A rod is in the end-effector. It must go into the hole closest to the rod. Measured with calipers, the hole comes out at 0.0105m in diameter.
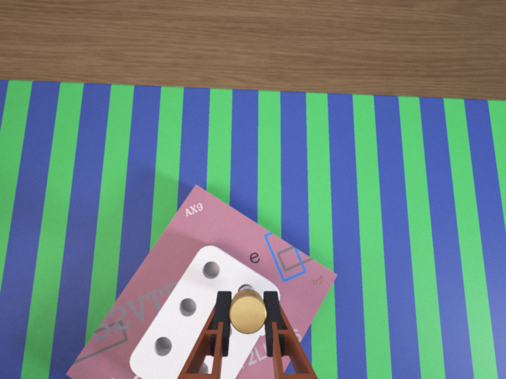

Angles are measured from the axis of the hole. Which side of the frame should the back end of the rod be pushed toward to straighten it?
Right

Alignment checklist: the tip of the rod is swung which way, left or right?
right

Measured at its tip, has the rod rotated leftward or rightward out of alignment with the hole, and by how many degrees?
Rightward, 3°
